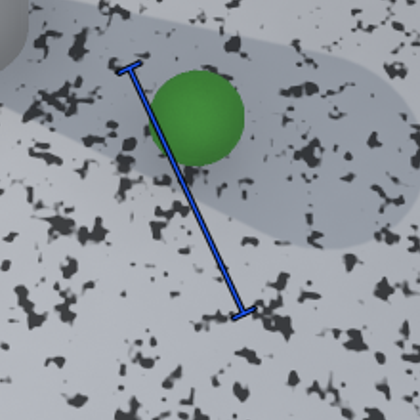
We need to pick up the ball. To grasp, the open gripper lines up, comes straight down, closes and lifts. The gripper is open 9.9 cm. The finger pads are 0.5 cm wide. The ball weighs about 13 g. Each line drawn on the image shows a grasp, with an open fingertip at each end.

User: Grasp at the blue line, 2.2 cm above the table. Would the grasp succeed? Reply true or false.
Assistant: false
